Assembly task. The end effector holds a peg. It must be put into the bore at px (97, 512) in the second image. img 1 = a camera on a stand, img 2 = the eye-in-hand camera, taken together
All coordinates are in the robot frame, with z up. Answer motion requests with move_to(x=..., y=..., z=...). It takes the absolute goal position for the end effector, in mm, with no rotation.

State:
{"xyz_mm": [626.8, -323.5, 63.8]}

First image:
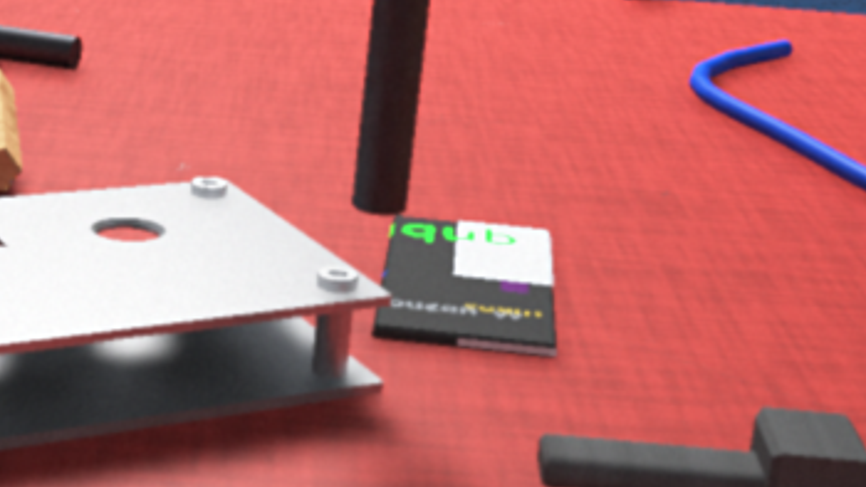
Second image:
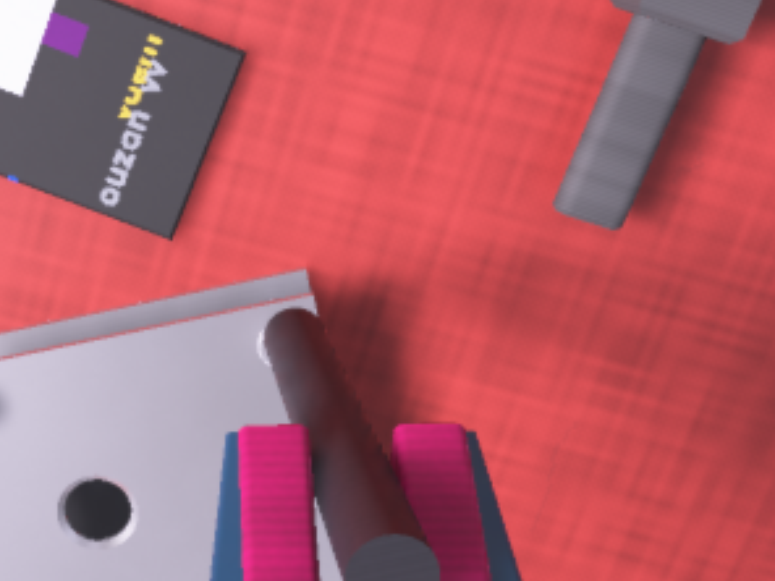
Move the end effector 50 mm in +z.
move_to(x=626.8, y=-323.5, z=113.8)

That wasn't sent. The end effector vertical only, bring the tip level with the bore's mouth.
move_to(x=626.8, y=-323.5, z=52.0)
